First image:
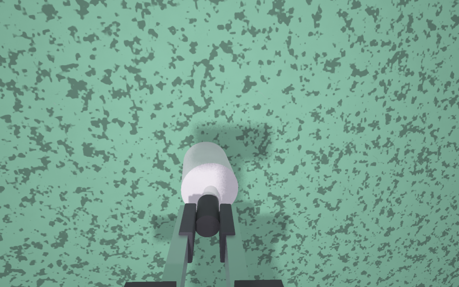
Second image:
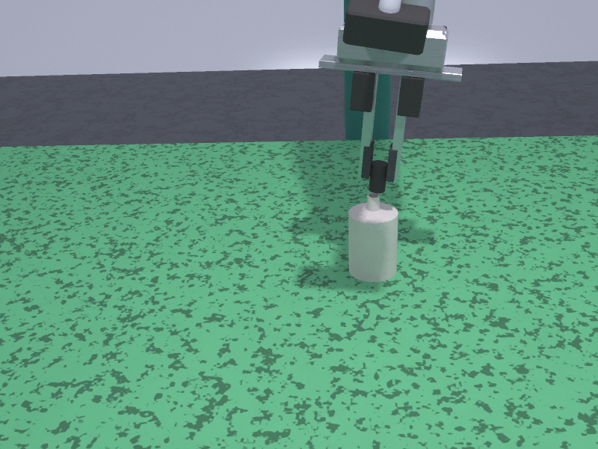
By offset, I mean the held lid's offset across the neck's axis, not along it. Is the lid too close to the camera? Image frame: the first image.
Yes.

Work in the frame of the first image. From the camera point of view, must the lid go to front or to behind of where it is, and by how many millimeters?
To behind, 1.7 mm

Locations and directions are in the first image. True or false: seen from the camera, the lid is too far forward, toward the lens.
True

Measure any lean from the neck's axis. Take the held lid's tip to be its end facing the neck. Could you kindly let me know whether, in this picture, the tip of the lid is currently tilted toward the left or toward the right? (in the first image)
The tip is tilted toward the right.

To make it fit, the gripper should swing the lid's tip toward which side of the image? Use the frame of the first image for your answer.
Left

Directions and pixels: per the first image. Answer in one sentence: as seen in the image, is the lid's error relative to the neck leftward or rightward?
Its error is leftward.

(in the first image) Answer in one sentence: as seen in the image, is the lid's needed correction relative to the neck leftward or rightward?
Its needed correction is rightward.

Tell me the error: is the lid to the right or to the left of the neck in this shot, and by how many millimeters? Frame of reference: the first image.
To the left, 2.9 millimeters
